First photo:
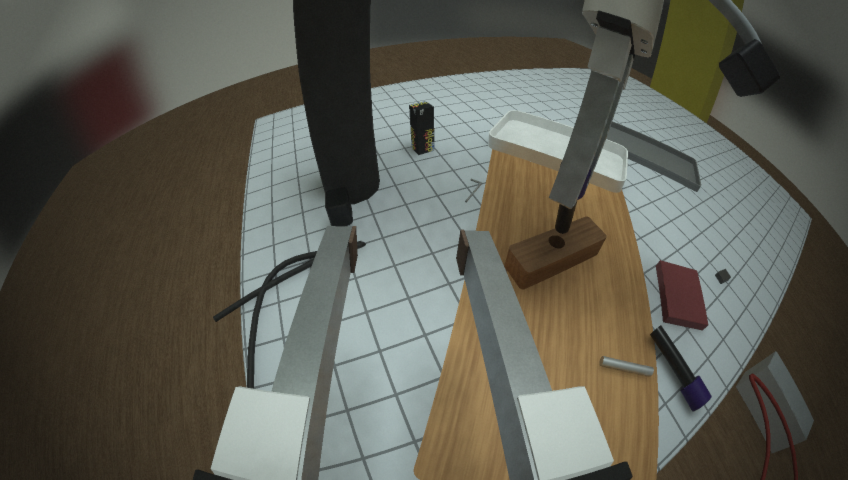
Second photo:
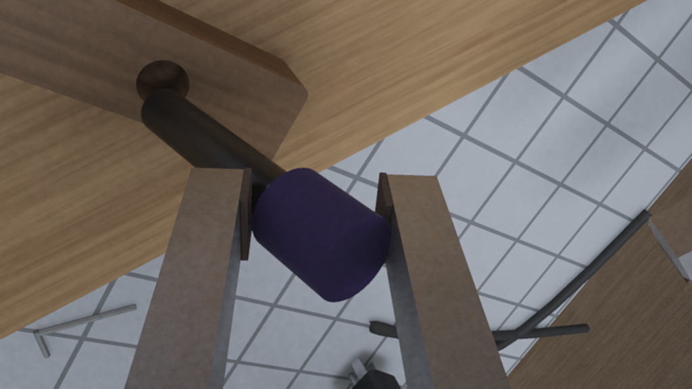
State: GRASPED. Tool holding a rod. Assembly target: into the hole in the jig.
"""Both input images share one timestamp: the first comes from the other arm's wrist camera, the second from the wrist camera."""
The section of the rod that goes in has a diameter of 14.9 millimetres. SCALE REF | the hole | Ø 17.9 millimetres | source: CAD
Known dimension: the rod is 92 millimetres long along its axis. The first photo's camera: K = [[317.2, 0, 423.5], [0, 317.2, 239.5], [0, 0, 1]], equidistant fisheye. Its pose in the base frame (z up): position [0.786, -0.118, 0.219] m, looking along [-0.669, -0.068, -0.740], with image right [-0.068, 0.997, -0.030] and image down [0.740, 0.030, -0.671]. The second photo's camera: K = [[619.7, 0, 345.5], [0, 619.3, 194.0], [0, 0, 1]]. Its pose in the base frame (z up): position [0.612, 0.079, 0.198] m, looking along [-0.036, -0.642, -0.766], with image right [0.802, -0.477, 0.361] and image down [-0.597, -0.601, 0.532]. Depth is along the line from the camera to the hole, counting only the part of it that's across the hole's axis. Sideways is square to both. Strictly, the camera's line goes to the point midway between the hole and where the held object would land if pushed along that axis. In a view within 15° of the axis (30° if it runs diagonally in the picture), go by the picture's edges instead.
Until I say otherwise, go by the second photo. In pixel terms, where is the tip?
[162, 110]
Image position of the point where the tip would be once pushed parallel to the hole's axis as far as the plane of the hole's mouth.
[155, 87]
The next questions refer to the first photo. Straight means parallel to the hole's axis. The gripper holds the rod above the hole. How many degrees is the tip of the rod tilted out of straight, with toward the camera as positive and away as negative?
-20°
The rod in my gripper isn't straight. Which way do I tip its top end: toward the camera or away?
Away from the camera.
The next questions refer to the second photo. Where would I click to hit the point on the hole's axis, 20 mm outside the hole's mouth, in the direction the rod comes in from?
[171, 109]
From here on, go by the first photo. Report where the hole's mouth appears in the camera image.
[556, 241]
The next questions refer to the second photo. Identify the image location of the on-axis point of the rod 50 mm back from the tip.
[252, 180]
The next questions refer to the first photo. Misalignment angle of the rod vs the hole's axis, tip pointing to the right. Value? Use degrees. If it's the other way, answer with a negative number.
3
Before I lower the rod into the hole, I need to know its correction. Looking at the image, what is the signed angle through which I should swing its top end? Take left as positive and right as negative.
-3°
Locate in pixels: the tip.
[562, 226]
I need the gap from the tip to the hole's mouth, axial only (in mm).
19 mm
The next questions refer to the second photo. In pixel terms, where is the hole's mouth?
[163, 84]
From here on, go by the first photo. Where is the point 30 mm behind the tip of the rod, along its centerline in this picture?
[566, 211]
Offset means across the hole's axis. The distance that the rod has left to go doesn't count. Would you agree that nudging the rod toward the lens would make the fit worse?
No
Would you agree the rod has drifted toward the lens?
No
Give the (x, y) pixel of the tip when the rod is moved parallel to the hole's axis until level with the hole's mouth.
[557, 239]
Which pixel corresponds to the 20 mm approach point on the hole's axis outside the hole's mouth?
[562, 227]
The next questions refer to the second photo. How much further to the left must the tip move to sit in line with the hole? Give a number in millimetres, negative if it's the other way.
-3
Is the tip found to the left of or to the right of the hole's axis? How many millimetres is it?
Left, 3 mm
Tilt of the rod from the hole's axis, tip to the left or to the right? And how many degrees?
Left, 20°
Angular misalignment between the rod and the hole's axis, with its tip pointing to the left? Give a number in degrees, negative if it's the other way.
20
